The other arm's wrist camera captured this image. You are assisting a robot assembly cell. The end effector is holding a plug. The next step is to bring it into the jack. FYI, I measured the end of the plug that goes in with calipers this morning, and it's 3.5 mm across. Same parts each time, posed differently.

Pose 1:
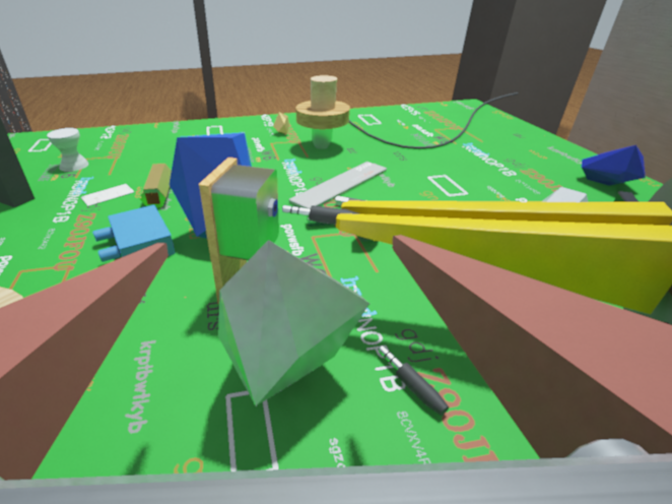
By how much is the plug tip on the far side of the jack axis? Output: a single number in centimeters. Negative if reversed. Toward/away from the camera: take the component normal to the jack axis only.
0.00

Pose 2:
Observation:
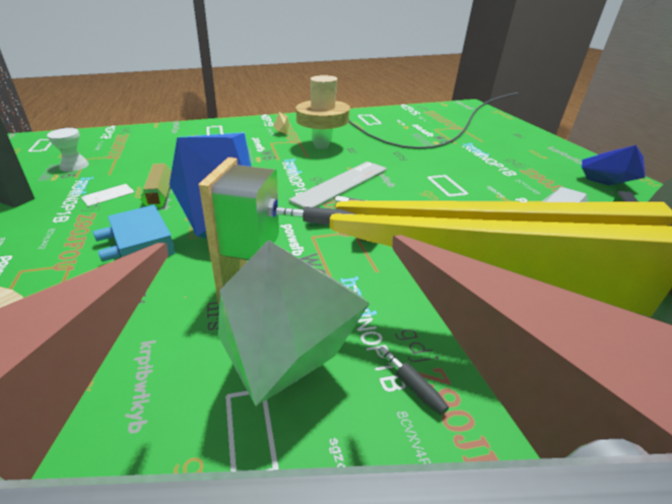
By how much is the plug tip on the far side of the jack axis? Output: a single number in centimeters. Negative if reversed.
-0.28

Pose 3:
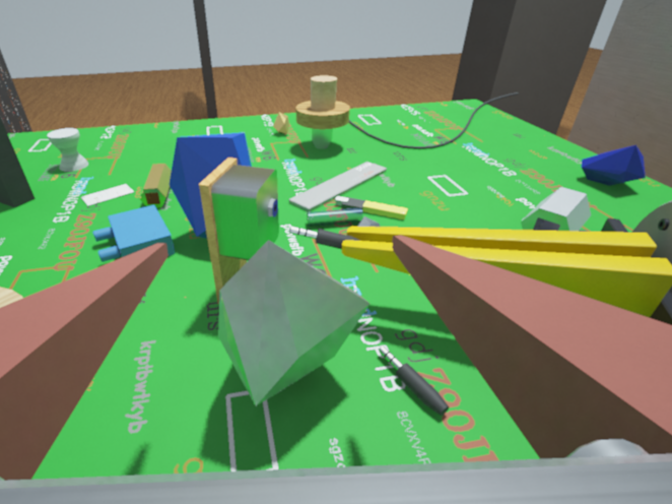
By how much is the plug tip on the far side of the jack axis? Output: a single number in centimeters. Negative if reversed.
0.32

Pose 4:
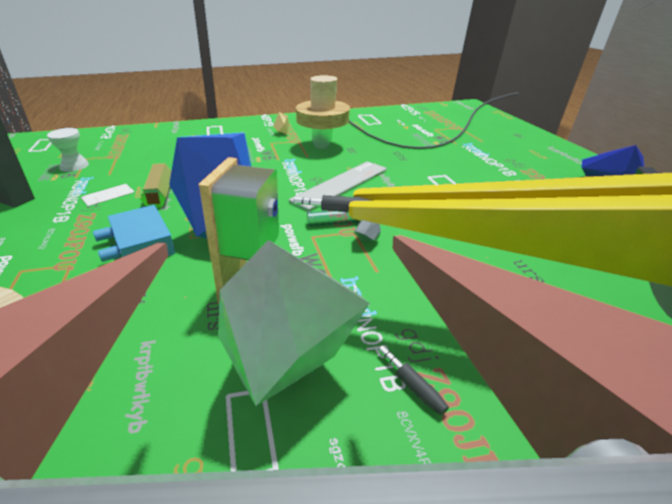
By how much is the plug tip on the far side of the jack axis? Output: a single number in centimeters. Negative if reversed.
0.07

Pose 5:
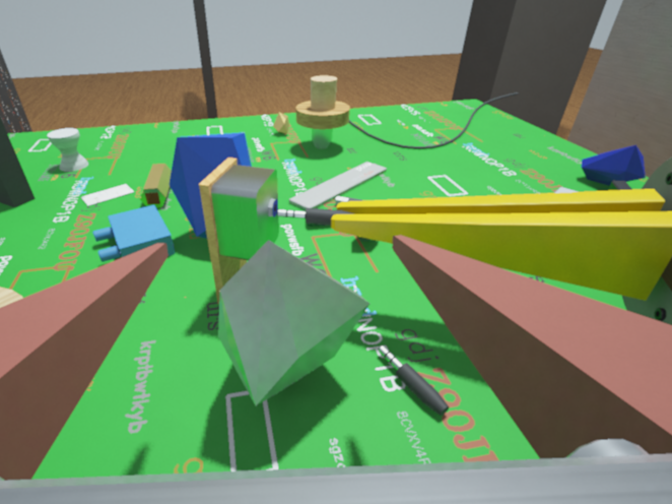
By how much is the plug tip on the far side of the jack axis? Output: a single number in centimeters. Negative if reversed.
0.13

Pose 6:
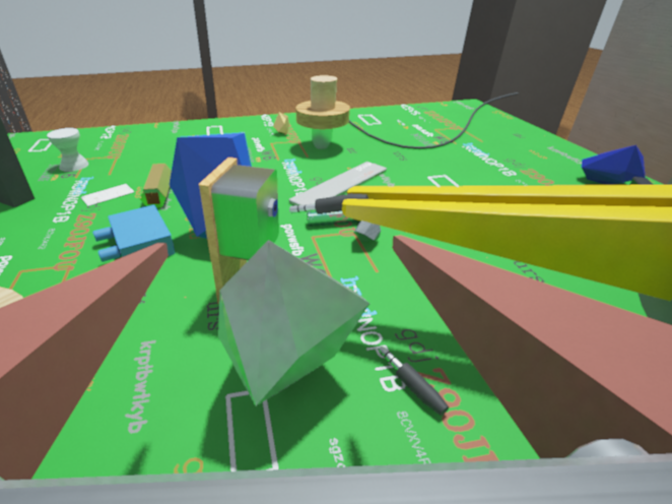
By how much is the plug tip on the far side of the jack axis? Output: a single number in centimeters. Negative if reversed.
0.00

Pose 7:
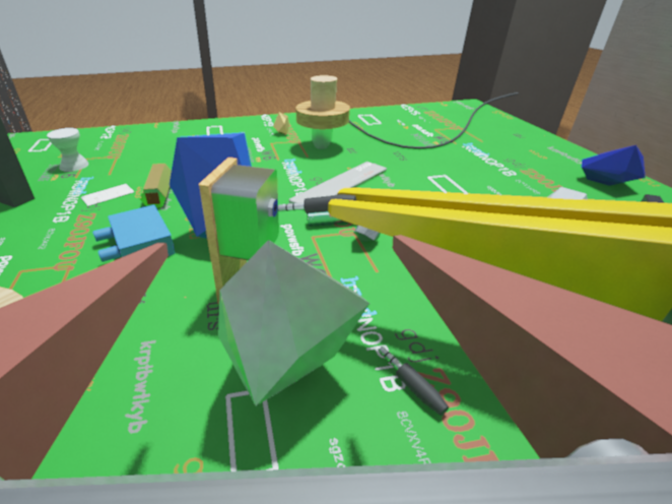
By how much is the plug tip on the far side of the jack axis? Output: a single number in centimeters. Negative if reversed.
0.00

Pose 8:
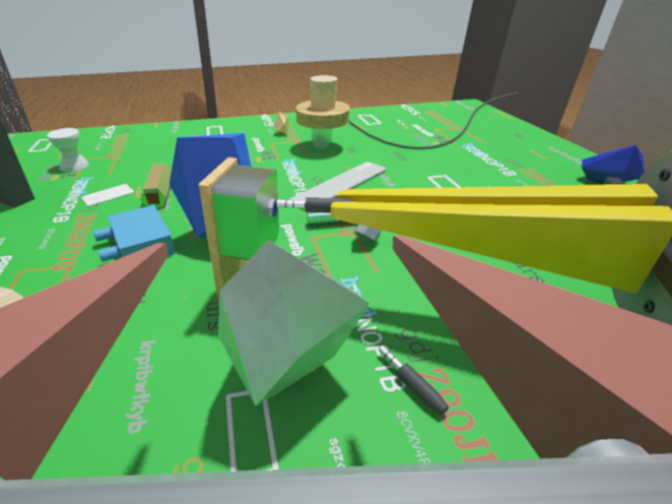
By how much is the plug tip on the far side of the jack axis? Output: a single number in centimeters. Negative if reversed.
-0.02
